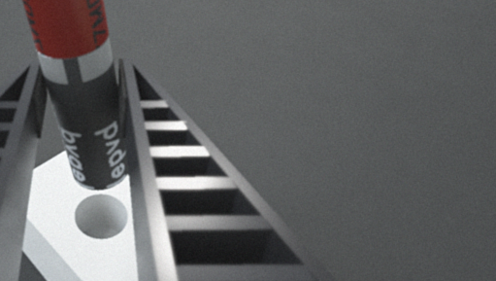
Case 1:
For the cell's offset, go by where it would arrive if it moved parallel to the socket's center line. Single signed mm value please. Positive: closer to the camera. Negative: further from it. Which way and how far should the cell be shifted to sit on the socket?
-4.4
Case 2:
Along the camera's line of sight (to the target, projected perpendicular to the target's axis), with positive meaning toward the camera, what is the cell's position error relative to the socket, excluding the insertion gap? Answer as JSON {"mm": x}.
{"mm": 4.4}
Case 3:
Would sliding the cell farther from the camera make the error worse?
No
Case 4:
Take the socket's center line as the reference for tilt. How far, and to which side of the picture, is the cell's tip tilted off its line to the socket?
9.1° to the right
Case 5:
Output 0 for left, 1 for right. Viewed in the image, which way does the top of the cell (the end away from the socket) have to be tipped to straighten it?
1
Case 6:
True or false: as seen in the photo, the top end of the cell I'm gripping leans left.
True
